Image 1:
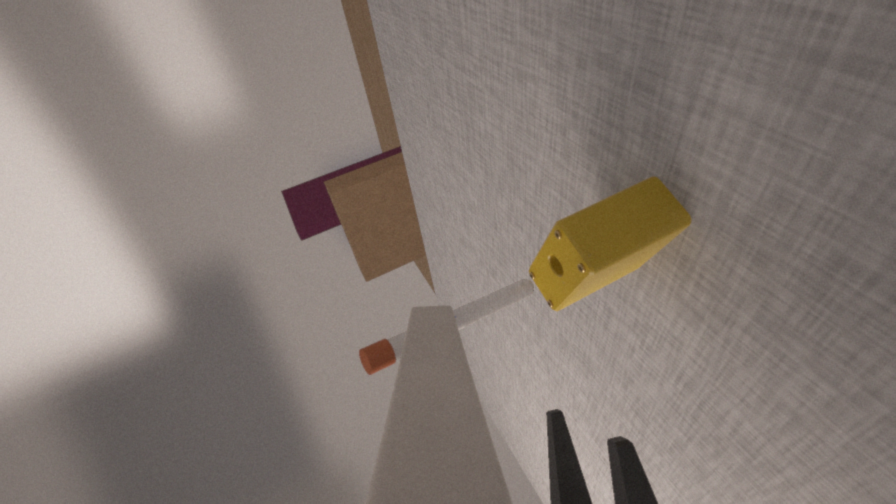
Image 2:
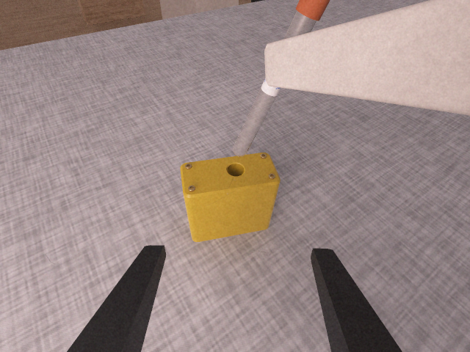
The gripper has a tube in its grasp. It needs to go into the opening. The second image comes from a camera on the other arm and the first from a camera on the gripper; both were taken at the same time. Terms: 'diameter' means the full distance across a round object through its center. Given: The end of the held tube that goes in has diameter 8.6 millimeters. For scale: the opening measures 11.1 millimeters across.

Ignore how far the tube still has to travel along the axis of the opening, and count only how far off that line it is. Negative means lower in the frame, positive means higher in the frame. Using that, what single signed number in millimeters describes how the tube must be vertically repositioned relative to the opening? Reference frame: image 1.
+3.0 mm
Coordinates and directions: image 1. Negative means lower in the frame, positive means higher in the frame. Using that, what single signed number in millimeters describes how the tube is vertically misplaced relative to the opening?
-3.0 mm
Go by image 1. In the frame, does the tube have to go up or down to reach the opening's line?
It has to go up in the frame.
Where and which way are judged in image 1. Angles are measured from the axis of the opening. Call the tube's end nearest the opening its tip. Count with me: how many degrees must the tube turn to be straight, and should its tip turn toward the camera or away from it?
18 degrees, toward the camera.
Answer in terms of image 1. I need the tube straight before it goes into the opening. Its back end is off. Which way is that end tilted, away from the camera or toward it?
Toward the camera.
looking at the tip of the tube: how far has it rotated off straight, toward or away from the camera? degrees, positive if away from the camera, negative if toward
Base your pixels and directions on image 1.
+18°
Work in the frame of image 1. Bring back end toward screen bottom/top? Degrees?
Toward screen bottom, 2°
